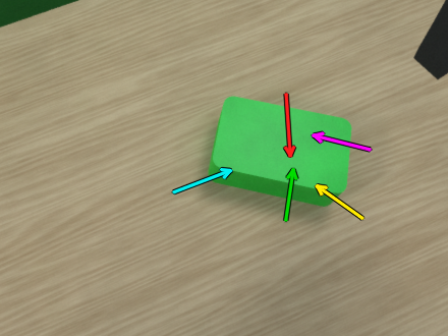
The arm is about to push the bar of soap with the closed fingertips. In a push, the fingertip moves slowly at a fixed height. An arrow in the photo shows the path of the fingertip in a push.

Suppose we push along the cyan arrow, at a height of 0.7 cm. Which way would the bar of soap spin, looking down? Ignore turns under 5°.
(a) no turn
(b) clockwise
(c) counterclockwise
a
